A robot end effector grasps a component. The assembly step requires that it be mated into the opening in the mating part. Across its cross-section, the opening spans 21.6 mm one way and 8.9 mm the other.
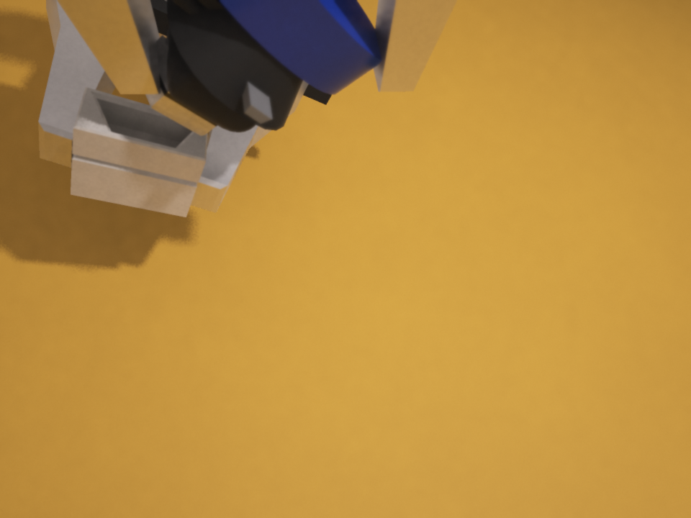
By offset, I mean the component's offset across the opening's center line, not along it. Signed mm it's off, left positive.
-5 mm

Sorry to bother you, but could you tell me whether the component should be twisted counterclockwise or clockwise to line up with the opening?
Clockwise

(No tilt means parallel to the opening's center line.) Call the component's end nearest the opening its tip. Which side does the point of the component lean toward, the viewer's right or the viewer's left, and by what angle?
The viewer's left, 26°

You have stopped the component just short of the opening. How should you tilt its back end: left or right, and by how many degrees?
Left, 26°
